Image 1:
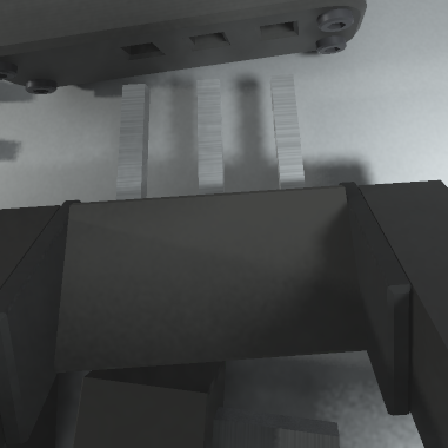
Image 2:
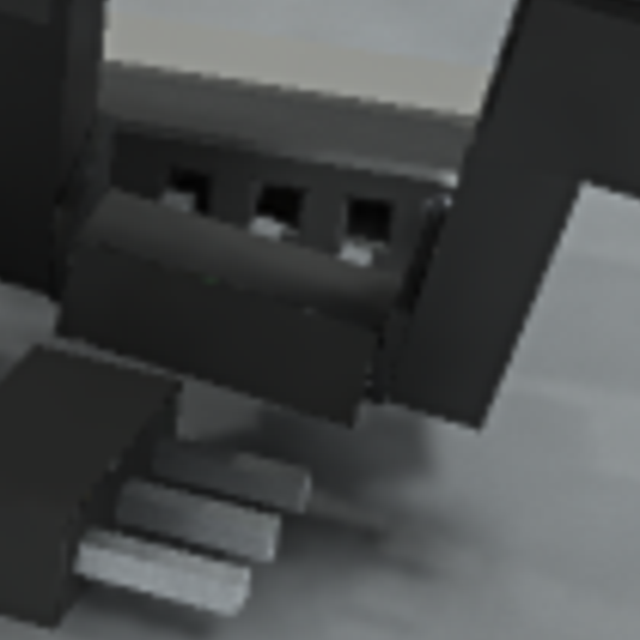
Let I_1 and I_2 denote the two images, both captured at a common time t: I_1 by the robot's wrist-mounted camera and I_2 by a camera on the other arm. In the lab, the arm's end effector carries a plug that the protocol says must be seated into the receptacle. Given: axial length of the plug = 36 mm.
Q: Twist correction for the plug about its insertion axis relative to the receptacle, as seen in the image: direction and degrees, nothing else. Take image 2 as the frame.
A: counterclockwise 7.4°
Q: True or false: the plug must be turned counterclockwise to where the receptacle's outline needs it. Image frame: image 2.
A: True
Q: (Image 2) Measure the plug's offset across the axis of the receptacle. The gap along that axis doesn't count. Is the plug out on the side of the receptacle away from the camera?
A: Yes
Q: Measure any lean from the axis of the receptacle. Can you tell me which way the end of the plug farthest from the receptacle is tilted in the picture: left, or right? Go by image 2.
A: Left
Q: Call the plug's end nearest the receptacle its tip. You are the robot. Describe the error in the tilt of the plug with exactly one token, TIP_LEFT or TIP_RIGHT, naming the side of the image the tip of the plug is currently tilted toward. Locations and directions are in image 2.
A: TIP_RIGHT
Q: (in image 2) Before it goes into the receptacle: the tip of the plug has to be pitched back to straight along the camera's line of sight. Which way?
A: Toward the lens
